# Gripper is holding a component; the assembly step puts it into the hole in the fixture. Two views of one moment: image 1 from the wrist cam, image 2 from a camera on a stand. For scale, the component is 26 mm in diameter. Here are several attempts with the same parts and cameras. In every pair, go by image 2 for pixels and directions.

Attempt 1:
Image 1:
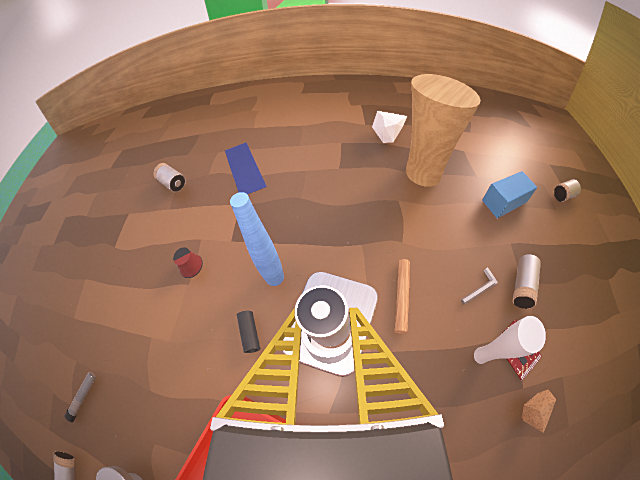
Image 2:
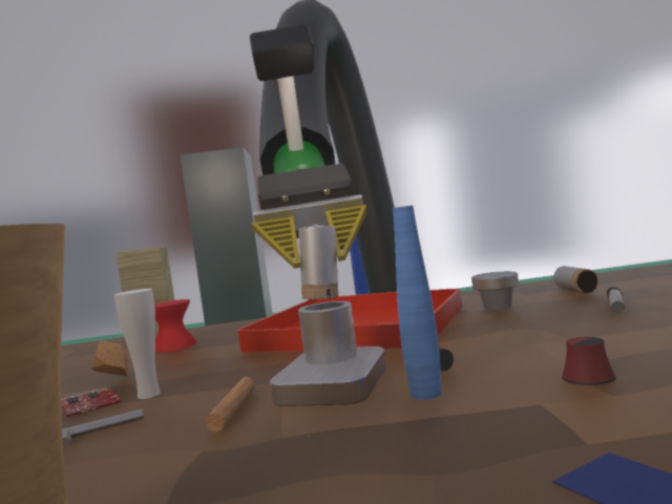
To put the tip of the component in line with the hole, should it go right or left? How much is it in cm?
0.23 cm right
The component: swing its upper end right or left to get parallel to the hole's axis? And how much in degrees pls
4.8° left
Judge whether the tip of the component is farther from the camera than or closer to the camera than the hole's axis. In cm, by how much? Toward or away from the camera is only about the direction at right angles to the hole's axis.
0.02 cm farther

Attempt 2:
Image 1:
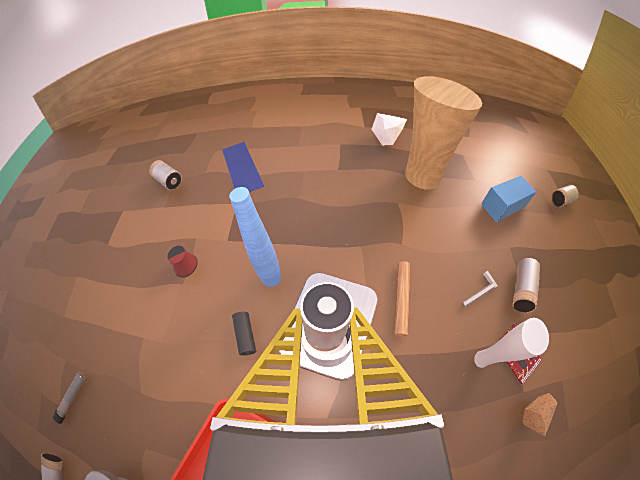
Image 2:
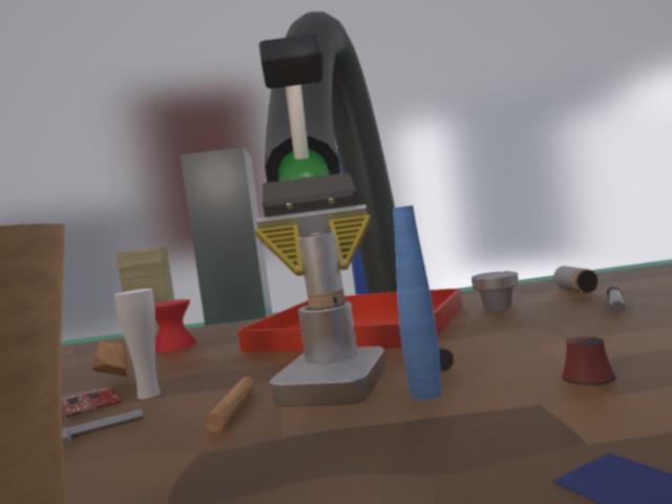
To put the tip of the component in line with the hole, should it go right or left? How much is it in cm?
0.20 cm left
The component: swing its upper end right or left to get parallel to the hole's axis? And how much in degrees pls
1.5° right
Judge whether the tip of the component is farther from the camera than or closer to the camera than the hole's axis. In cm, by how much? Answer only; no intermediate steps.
0.02 cm closer
